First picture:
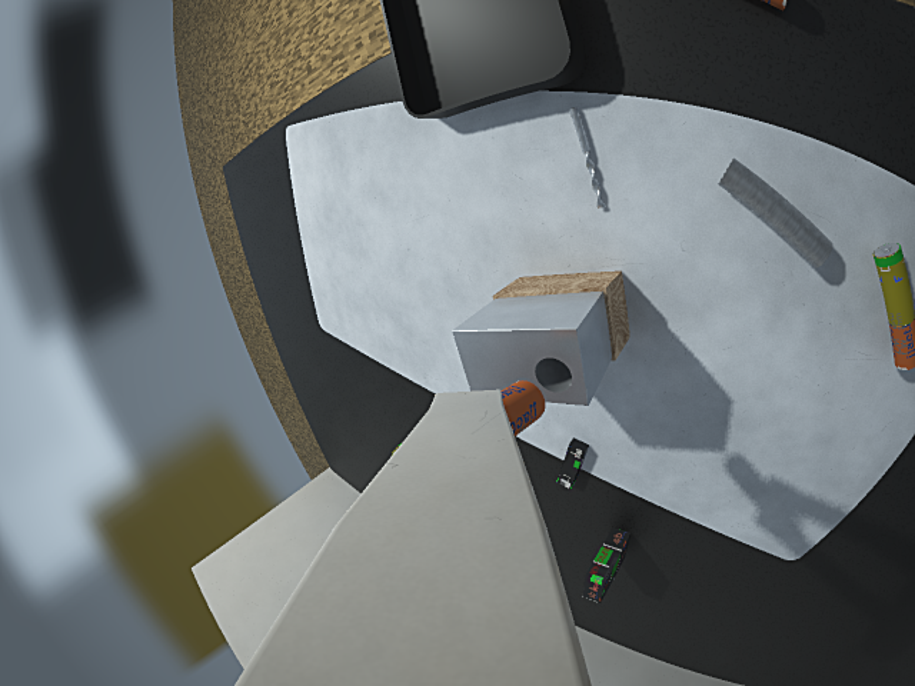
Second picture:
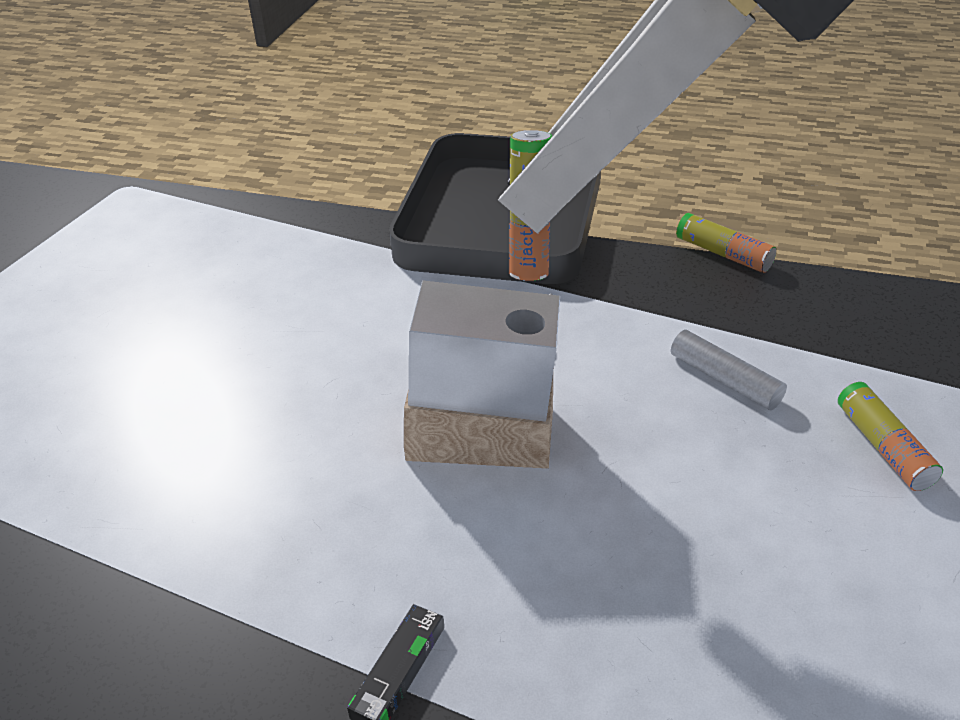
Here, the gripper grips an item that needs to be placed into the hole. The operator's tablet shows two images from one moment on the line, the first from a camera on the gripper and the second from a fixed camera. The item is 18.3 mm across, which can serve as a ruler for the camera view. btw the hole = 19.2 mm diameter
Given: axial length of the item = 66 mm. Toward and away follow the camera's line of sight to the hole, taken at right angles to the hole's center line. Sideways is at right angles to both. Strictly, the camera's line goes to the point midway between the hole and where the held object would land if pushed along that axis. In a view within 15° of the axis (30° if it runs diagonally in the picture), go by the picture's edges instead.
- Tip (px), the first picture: (527, 400)
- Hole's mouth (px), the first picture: (553, 375)
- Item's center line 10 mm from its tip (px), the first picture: (513, 409)
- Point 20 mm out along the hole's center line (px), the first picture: (536, 398)
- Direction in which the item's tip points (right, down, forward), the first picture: [0.67, -0.23, 0.70]
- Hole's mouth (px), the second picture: (525, 321)
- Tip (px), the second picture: (528, 273)
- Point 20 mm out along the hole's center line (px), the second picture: (529, 288)
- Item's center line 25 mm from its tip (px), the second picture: (529, 222)
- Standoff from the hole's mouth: 26.4 mm
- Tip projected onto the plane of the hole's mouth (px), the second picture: (523, 317)
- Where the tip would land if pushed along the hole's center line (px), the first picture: (550, 369)
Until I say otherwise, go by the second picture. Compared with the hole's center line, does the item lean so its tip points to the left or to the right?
Right
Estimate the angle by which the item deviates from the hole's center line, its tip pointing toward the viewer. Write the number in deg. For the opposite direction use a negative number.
12.9
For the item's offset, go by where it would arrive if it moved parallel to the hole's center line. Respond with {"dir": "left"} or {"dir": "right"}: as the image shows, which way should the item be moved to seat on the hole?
{"dir": "right"}
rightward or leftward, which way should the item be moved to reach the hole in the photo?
rightward
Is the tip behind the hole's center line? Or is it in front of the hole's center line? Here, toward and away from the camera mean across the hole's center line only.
Behind
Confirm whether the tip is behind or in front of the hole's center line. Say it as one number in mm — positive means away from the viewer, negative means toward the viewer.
3.2
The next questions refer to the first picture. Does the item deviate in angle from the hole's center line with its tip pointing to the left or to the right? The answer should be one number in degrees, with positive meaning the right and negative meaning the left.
12.1
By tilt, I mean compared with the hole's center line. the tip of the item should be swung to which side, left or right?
left
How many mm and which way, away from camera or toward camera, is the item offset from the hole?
1.9 mm toward the camera.
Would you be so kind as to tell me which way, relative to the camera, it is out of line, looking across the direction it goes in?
Toward the camera
